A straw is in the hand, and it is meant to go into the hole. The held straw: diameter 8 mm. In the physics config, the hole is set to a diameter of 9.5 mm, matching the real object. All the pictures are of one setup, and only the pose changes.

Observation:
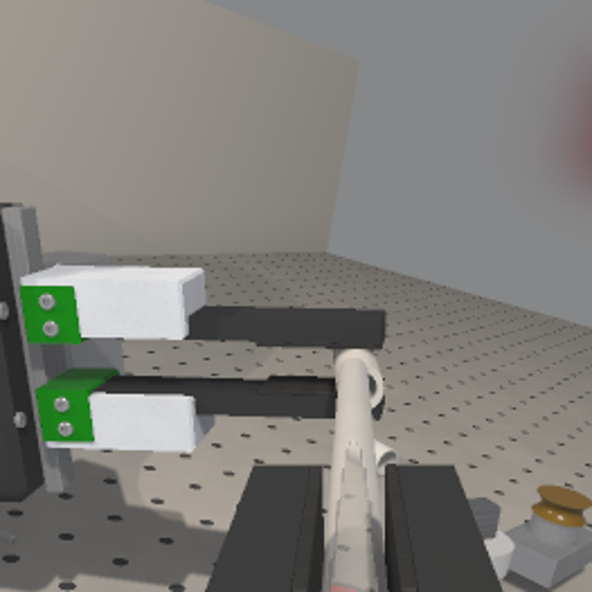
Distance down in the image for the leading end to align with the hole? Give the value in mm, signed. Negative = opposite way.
+5.5
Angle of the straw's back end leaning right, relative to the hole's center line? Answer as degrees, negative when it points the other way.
-2.9
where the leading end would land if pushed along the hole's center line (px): (353, 369)

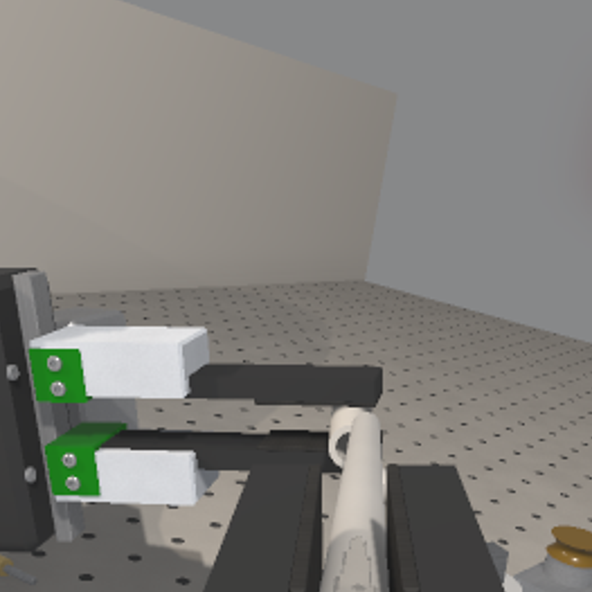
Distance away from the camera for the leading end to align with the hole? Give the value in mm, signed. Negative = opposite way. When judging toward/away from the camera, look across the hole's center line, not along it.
+7.4
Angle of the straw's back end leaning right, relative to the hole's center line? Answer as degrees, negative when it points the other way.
-1.2
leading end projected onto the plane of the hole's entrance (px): (365, 422)

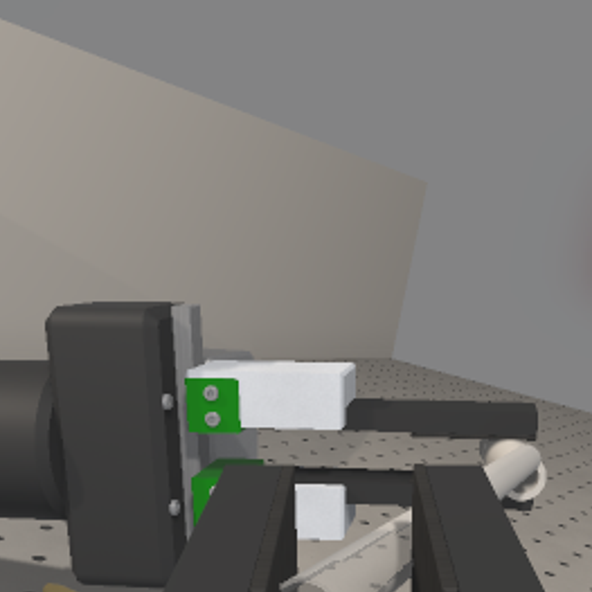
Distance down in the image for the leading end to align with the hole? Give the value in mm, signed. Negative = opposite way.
+6.2
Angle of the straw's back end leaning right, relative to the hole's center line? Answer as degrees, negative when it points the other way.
-18.8
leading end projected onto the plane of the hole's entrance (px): (524, 456)

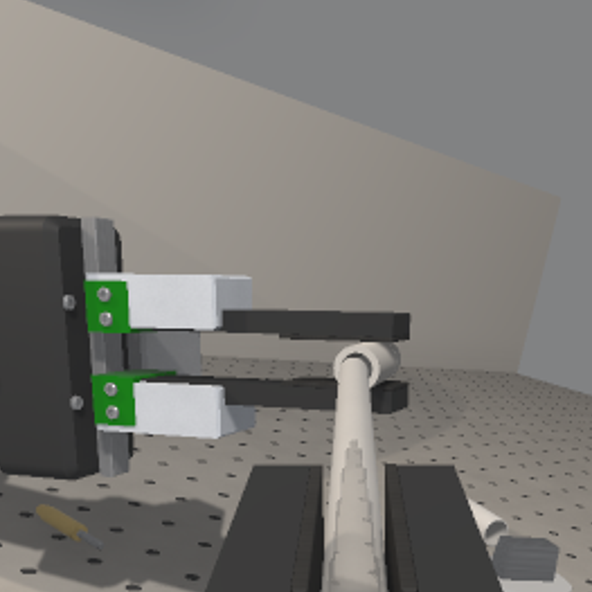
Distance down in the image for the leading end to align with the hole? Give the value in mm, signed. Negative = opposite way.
+0.2
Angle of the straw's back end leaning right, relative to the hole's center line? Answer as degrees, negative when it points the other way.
+11.7
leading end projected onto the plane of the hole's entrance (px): (361, 368)

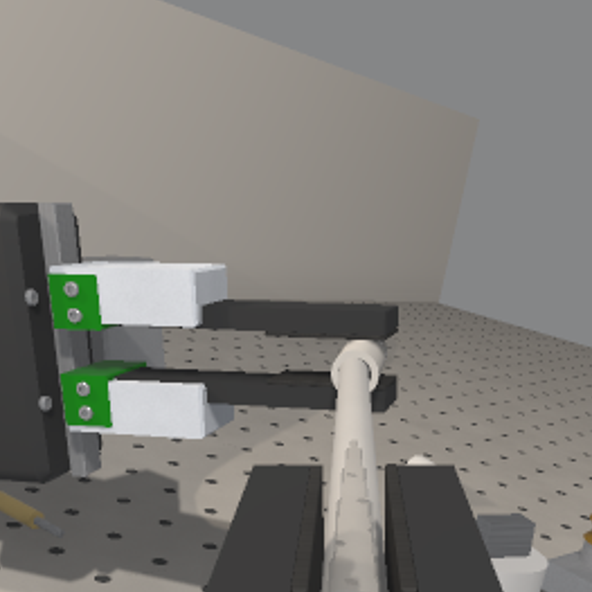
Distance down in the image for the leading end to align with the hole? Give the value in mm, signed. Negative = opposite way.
+1.4
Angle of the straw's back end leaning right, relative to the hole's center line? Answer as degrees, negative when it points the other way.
+5.6
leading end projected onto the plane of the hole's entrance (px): (354, 369)
